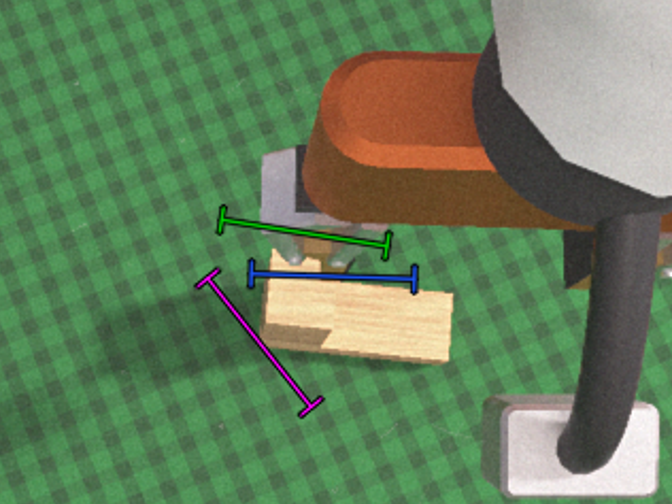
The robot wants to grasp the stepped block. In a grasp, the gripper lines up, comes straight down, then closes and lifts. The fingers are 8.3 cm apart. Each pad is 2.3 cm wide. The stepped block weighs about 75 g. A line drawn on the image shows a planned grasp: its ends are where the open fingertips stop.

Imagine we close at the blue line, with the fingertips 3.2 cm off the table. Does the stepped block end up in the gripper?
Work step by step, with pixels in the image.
Open fingertips: [251, 273] and [414, 279]
Way in: clear.
The fingers overlap it by 4.3 cm from their tips.
Width at the pads: 3.2 cm
Once gripped, the pads press on it head-on.
Weight: about 75 g
Center of mass: [326, 310], 2.2 cm horizontally from the middle of where it's gripped
The pads can hold that.
Answer: Yes.
